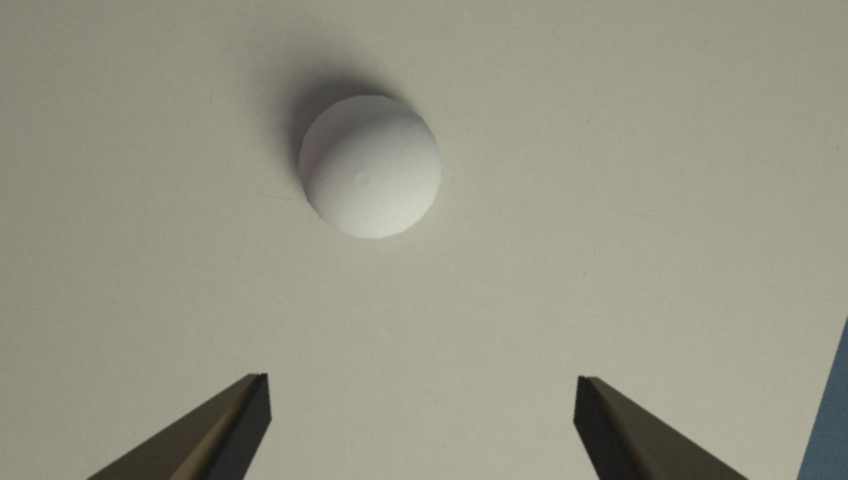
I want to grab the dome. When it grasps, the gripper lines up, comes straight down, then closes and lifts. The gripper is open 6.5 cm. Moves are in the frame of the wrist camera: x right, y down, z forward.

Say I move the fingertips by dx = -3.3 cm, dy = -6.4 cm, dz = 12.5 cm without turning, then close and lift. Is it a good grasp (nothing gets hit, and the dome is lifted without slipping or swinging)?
No

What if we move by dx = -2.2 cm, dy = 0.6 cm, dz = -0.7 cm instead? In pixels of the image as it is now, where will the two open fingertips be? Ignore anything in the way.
(147, 438) and (475, 441)

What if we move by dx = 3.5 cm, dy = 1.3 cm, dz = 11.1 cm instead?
(428, 346) and (576, 347)

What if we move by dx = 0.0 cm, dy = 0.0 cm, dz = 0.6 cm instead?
(279, 387) and (566, 389)

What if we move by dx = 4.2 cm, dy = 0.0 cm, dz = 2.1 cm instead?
(460, 369) and (713, 372)

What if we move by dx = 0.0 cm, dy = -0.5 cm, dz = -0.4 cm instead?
(264, 376) and (580, 379)

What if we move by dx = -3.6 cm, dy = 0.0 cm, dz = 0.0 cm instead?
(101, 396) and (406, 398)

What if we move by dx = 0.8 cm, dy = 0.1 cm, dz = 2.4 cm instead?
(328, 368) and (575, 370)
